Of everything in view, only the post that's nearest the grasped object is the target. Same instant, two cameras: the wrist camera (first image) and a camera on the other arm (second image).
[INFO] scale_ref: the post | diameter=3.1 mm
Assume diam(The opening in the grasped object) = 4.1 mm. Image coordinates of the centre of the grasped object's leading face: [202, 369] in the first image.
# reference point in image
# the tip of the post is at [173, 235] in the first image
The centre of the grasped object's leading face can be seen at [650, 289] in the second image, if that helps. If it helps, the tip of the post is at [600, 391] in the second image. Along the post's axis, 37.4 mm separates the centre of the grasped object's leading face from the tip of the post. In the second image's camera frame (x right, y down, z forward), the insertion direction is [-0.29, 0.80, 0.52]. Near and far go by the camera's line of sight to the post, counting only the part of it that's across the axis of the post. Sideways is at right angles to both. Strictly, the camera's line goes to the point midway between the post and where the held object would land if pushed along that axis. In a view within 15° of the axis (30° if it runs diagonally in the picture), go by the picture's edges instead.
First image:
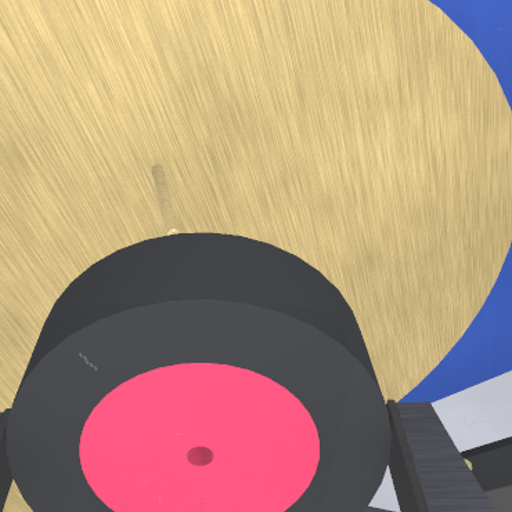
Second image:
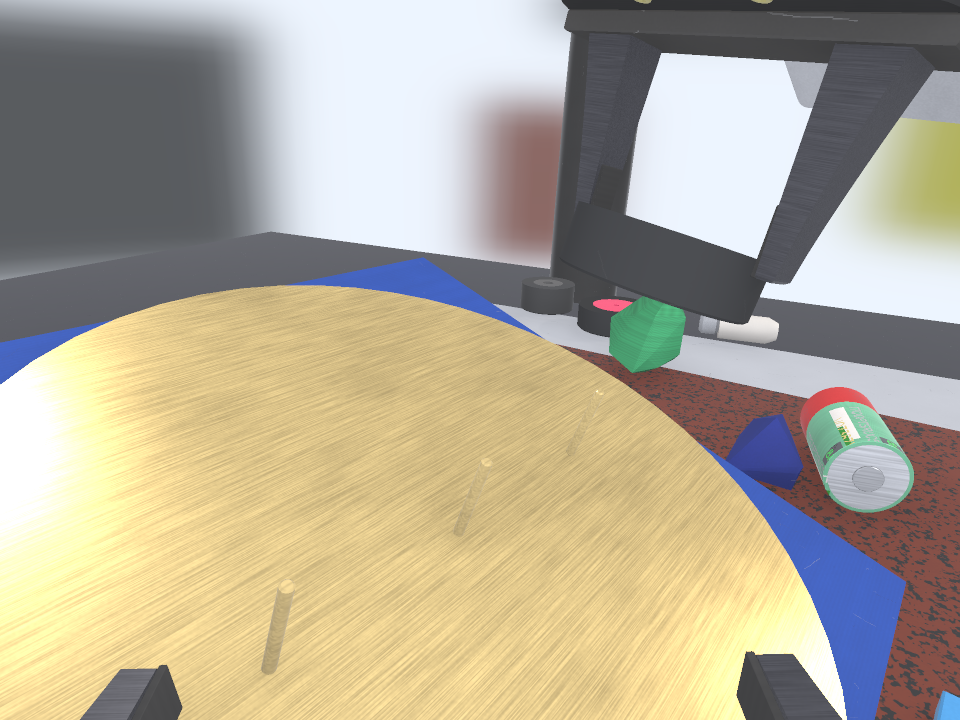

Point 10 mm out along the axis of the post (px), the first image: [181, 265]
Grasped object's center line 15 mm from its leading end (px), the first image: [200, 441]
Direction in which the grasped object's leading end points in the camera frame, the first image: [-0.02, -0.37, 0.93]
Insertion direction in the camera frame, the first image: [-0.24, -0.52, 0.82]
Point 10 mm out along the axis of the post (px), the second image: [612, 366]
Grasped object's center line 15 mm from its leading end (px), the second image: [669, 241]
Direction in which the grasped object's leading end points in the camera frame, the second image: [-0.31, 0.92, 0.26]
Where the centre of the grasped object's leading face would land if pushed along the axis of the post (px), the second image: [601, 388]
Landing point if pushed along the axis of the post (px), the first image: [168, 232]
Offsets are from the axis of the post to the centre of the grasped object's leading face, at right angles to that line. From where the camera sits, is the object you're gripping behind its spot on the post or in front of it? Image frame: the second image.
Behind
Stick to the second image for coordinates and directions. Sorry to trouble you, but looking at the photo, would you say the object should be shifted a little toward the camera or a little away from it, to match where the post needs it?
toward
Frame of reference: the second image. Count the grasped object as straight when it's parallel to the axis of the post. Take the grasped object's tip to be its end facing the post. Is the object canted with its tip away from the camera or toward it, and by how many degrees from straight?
Tip toward the camera, 16°
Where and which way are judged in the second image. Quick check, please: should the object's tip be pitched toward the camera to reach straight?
No
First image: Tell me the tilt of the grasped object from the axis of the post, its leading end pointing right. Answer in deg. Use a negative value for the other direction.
11
